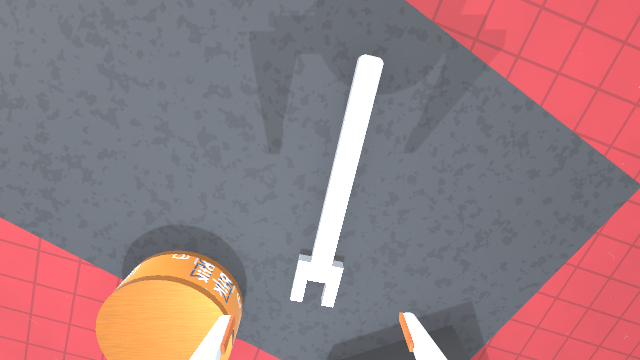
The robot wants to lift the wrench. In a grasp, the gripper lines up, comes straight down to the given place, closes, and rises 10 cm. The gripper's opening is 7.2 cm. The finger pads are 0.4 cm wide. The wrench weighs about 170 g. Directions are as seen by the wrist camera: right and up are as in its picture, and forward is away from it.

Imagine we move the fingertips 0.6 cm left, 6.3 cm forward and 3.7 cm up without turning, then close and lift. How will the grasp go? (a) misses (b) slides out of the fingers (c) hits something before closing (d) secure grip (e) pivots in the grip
a
